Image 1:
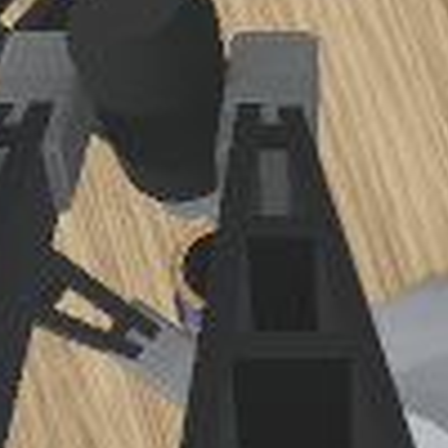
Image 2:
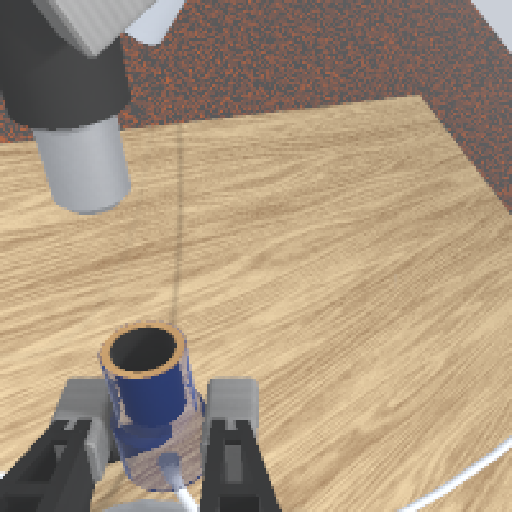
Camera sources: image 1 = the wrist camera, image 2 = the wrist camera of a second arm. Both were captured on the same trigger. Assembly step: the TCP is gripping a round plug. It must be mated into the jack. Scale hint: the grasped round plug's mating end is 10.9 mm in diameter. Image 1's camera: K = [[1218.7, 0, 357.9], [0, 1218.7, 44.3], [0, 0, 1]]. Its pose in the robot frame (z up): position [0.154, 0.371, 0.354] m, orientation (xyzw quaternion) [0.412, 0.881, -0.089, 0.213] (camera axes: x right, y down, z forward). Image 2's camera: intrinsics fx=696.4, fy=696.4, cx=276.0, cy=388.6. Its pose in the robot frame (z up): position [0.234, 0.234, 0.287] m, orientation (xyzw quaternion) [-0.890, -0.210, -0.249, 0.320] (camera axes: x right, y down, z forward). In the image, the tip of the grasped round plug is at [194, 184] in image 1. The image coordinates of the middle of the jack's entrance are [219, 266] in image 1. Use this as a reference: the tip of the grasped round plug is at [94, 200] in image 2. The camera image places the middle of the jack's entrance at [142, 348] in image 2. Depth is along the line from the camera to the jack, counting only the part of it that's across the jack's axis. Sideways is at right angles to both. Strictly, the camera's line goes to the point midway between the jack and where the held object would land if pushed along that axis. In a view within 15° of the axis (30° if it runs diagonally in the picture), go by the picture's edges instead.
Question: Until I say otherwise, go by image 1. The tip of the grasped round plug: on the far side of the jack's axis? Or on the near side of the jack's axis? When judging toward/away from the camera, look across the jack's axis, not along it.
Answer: Far side

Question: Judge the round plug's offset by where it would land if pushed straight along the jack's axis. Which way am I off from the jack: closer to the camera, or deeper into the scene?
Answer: Deeper into the scene.

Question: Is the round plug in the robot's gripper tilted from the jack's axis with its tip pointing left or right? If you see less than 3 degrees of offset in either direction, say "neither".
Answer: neither
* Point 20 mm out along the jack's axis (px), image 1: [205, 224]
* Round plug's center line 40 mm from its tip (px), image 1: [149, 48]
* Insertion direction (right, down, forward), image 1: [0.00, 0.46, 0.89]
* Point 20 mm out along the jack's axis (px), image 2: [120, 252]
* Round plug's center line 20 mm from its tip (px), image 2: [57, 52]
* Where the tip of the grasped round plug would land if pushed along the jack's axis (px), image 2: [133, 355]
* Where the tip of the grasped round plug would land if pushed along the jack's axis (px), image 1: [217, 253]

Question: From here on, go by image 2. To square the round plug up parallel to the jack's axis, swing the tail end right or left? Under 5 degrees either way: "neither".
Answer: neither
